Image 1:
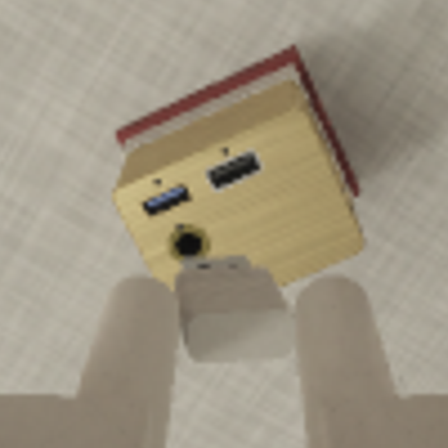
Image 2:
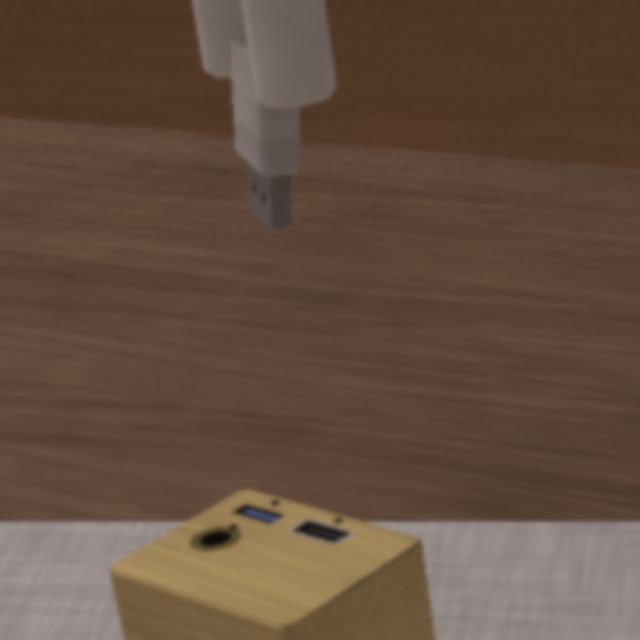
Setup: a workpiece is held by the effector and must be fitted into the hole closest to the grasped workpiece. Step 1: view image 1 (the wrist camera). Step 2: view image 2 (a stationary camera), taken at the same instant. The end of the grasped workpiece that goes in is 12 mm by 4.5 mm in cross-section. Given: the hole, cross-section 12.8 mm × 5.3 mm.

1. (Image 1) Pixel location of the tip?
(214, 268)

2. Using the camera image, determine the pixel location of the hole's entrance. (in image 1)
(234, 170)

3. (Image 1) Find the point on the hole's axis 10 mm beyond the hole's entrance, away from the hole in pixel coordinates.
(233, 182)

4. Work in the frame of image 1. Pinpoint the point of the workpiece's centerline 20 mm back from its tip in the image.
(229, 305)

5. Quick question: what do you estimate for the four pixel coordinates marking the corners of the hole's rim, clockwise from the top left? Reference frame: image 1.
(206, 171), (252, 151), (261, 169), (215, 190)

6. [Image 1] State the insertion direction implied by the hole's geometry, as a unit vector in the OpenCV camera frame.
[0.01, -0.29, 0.96]

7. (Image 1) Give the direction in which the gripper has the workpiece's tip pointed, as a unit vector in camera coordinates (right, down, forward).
[-0.13, -0.22, 0.97]

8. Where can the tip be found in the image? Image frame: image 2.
(270, 217)

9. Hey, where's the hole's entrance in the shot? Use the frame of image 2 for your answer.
(321, 531)

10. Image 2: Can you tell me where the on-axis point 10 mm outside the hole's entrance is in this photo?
(314, 489)

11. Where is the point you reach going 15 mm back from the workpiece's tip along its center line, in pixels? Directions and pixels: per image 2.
(267, 146)

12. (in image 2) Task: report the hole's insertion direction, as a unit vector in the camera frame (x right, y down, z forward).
[0.11, 0.88, 0.46]

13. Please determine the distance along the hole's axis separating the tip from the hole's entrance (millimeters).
68.7

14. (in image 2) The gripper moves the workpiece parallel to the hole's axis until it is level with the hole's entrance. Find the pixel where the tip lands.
(320, 524)

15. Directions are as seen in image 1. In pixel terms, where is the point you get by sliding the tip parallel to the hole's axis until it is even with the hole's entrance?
(220, 165)

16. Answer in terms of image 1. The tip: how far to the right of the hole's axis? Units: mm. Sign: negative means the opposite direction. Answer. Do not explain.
-3.4

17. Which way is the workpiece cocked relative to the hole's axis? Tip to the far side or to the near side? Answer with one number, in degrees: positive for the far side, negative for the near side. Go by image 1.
4

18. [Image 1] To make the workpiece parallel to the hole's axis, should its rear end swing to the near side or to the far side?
Far side

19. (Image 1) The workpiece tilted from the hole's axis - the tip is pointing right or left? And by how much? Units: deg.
8° left

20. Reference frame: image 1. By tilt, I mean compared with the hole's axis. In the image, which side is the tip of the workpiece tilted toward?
Left

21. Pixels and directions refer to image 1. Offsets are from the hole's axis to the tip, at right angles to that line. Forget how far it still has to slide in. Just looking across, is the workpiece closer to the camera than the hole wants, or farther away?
closer

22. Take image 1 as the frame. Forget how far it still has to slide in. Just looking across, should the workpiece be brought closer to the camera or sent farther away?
farther away

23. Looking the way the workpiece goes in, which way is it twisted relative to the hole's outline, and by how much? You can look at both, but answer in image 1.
Clockwise, 25°

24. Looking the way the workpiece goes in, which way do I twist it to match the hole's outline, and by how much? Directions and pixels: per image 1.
Counterclockwise, 25°
